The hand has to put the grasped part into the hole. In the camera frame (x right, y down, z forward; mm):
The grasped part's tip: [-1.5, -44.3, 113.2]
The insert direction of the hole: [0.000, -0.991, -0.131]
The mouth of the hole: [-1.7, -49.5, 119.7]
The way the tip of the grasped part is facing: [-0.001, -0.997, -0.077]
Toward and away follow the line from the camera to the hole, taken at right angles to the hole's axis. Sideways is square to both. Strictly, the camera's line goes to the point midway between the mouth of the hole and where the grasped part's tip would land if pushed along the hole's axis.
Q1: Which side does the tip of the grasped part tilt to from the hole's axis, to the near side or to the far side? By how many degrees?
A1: far side, 3°

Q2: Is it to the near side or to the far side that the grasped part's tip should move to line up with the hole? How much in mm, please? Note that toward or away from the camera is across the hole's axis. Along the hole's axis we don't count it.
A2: far side, 7 mm

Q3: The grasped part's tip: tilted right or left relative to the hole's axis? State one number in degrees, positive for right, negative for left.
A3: 0
